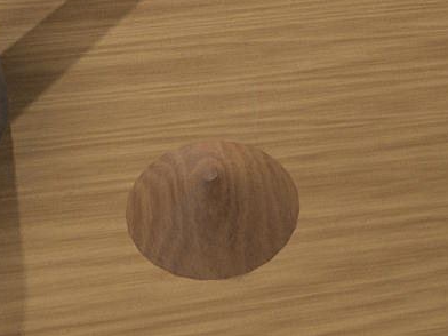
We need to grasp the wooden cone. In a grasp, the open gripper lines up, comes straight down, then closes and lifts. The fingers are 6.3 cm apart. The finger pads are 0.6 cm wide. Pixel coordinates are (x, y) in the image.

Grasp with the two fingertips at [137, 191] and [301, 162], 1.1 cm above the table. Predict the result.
It slips out of the fingers as they lift.
